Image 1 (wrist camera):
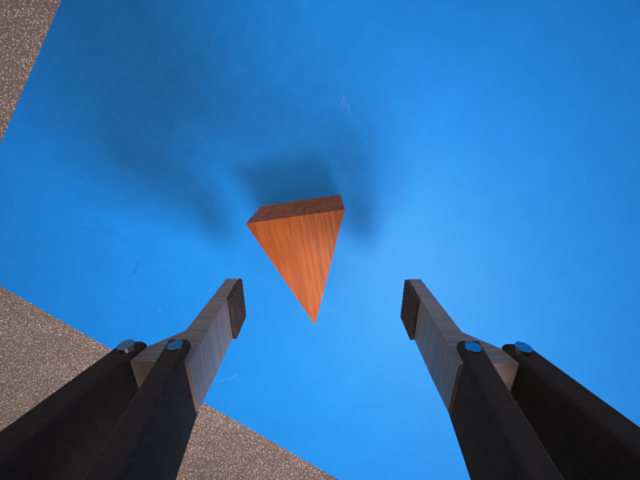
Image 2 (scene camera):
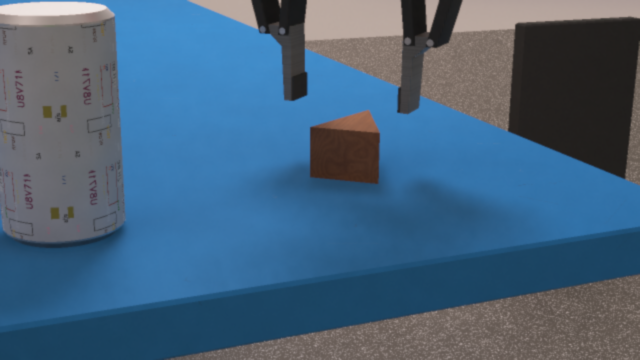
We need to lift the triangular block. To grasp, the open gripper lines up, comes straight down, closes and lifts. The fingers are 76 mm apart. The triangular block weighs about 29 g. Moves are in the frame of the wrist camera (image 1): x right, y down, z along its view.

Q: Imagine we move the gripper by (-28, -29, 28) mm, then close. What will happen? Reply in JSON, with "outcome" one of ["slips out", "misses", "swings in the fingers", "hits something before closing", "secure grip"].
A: {"outcome": "secure grip"}

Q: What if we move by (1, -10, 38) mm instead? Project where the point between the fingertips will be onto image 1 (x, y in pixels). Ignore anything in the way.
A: (323, 269)
